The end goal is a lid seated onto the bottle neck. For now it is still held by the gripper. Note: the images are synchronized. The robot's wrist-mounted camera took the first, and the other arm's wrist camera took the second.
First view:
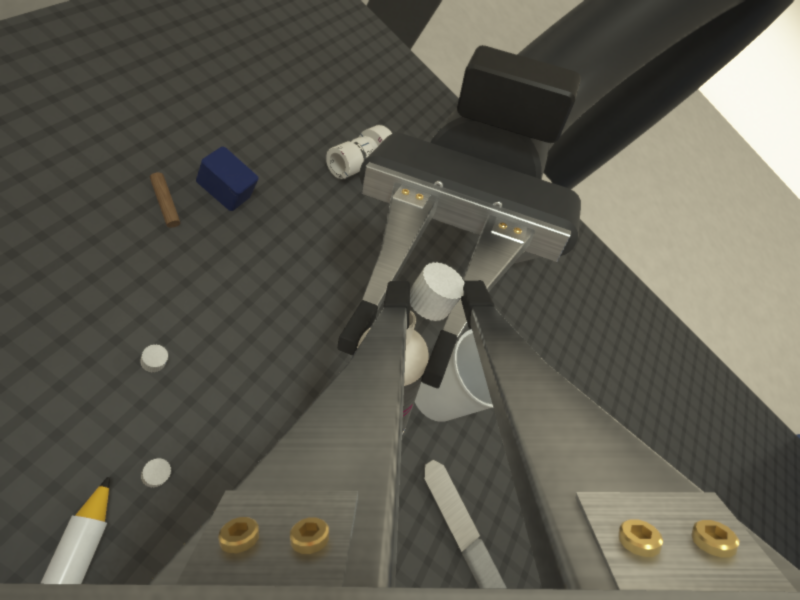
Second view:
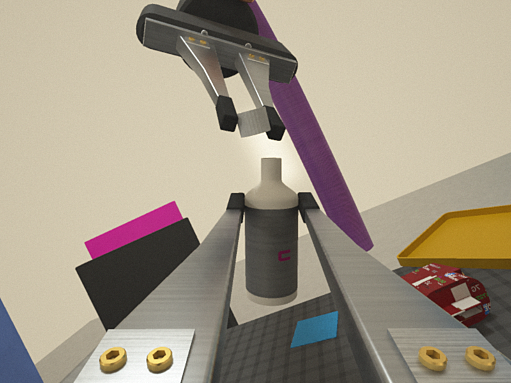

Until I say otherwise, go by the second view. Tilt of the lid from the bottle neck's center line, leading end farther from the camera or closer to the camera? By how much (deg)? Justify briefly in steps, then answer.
If it were straight, the lid would be seen about 91° from end-on
It's seen about 86° from end-on
Its rear end leans 91 - 86 = 5° closer to the camera, so its leading end points farther from the camera
So: 5° farther
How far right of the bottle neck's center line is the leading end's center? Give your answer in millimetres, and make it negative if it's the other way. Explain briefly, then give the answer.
Leading end at (255, 133), bottle neck at (271, 158)
Gap along the axis ≈ 11.8 mm
Pushed straight on, it lands at (256, 158)
Its miss has a component of 15.2 px left
Scale that way ≈ 2.06 px/mm
Offset = 15.2 / 2.06 = 7.4 mm
So: -7.4
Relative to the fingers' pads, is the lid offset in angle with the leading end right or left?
right
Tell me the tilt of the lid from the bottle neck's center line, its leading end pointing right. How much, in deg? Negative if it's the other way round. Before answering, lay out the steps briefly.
Leading end at (255, 133)
10 mm back along its center line: (250, 112)
If it were straight, that would be at (255, 112)
The difference has a component of 5.1 px left
At about 2.11 px/mm, that's 5.1 / 2.11 = 2.4 mm
Its rear end leans asin(2.4 / 10) = 14° that way, so its leading end points right
So: 14
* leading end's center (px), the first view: (428, 302)
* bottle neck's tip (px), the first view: (401, 317)
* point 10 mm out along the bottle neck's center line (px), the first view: (406, 298)
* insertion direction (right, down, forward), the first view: [-0.16, 0.67, 0.73]
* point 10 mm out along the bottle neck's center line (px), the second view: (271, 137)
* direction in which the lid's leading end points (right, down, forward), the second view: [0.25, 0.94, 0.24]
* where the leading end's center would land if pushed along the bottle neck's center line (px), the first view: (421, 325)
